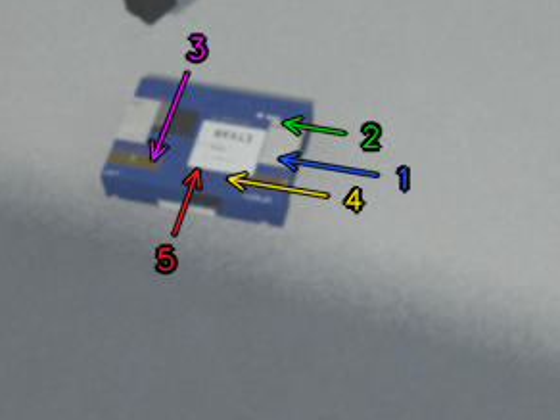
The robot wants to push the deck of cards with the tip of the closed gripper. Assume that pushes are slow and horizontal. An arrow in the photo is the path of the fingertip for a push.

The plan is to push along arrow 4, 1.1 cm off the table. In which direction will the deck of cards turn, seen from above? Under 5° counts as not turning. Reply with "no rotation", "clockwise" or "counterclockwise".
clockwise
